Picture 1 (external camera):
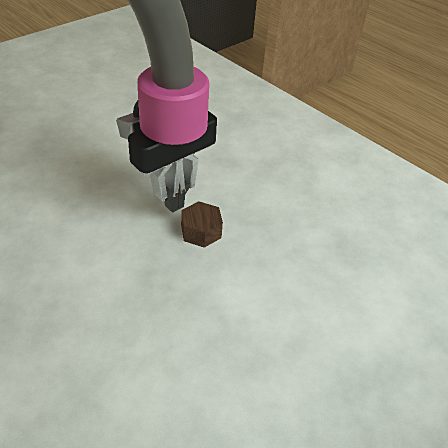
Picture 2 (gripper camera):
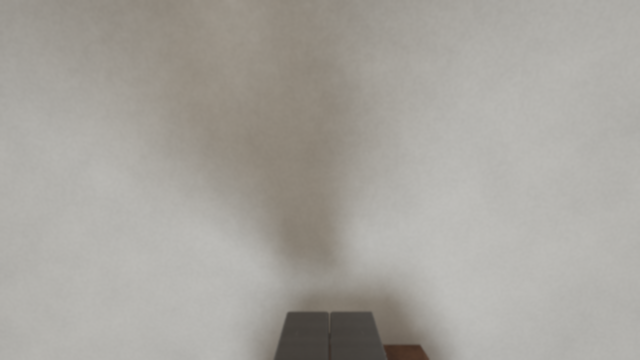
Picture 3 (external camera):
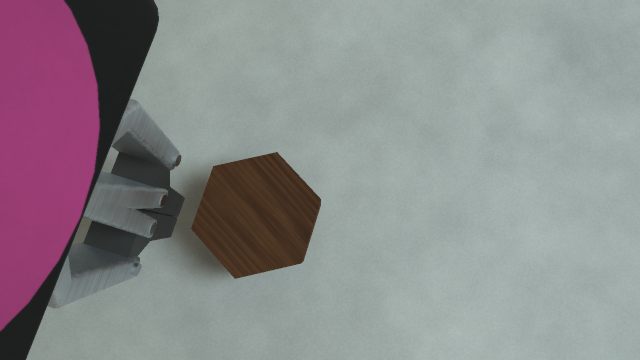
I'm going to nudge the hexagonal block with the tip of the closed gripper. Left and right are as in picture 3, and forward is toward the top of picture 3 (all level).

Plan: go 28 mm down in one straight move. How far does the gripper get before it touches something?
About 19 mm
